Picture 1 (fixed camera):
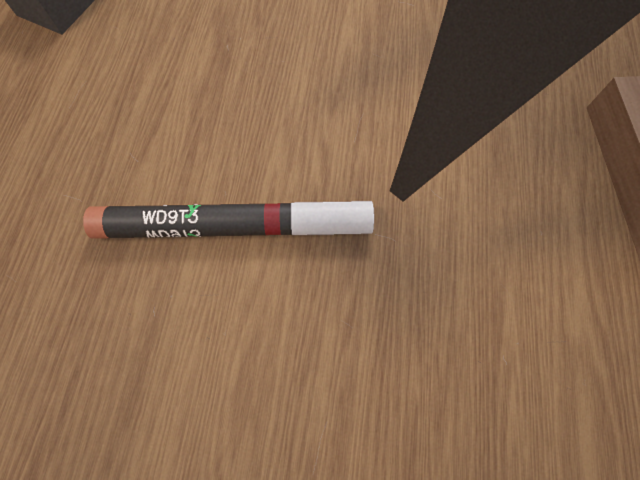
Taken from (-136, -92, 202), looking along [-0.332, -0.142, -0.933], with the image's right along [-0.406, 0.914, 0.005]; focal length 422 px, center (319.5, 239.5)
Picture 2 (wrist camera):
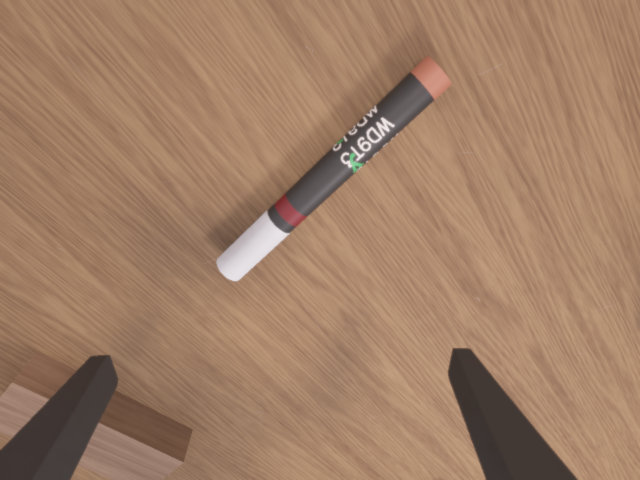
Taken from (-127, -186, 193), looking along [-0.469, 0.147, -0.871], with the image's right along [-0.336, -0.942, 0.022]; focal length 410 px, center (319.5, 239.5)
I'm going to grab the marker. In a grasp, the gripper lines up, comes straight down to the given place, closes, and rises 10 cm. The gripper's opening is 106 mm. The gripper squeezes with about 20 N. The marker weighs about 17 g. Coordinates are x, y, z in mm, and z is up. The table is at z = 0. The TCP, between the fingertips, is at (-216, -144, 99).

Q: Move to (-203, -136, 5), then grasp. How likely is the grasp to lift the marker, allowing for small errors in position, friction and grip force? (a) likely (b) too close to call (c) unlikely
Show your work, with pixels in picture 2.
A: Open fingertips: (162, 210) and (373, 207)
Their height above the table: 5 mm
Way in: clear.
The fingers overlap it by 11 mm from their tips.
Width at the pads: 36 mm
Once gripped, the pads press on it head-on.
Weight: about 17 g
Center of mass: (321, 181), 24 mm horizontally from the middle of where it's gripped
The pads can hold that.
Answer: a

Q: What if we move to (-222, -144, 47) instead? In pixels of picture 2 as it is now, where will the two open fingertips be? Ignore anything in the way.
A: (172, 284) and (416, 280)

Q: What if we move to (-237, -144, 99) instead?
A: (149, 408) and (461, 401)

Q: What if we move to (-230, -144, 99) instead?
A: (138, 395) and (457, 388)

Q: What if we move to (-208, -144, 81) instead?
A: (122, 309) and (429, 303)
